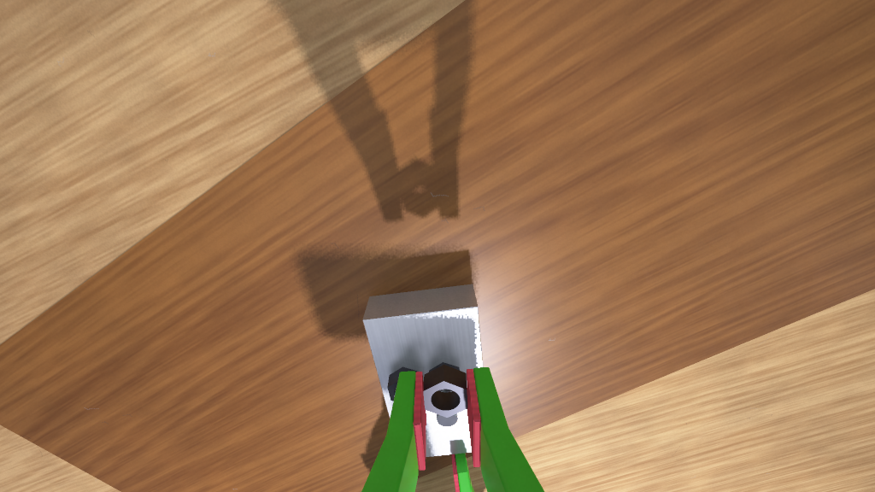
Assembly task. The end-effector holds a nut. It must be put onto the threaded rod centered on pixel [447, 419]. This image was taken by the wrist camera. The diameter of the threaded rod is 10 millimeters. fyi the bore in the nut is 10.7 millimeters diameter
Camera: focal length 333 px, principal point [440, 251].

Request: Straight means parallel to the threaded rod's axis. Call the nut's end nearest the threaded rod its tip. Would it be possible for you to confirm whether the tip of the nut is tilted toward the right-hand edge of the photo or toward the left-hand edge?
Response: It is tilted toward the right-hand edge.

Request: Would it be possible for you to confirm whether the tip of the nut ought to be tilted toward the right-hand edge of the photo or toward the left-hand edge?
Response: It ought to be tilted toward the left-hand edge.

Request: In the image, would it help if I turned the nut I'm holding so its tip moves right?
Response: No

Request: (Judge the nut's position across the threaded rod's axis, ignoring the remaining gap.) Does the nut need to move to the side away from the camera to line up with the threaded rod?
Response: Yes

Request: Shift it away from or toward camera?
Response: Away
